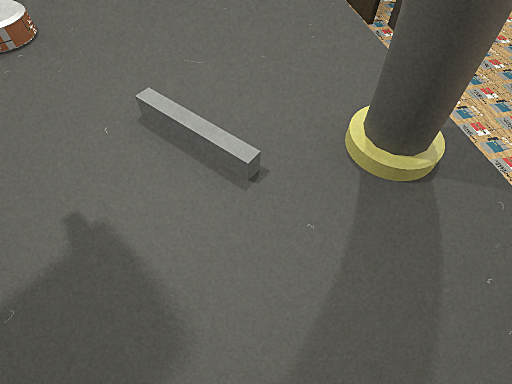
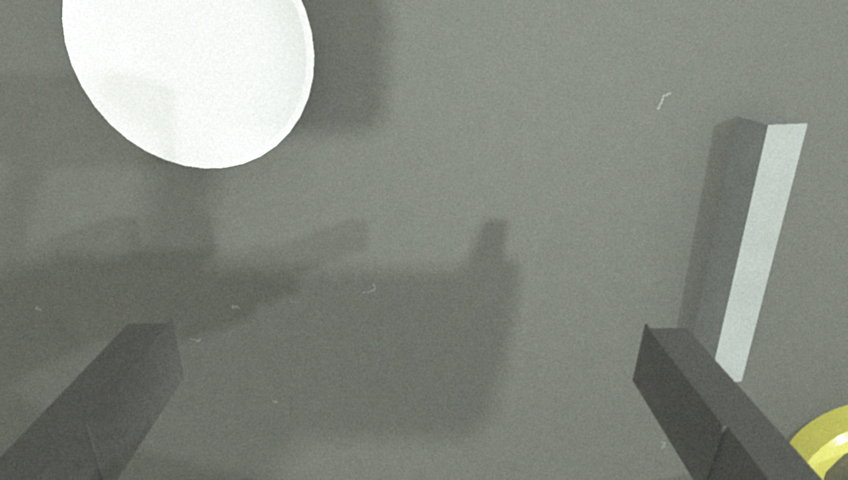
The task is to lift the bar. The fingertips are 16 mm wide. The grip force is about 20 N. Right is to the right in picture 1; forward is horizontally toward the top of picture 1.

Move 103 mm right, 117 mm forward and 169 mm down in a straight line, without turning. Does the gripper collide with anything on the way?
Yes
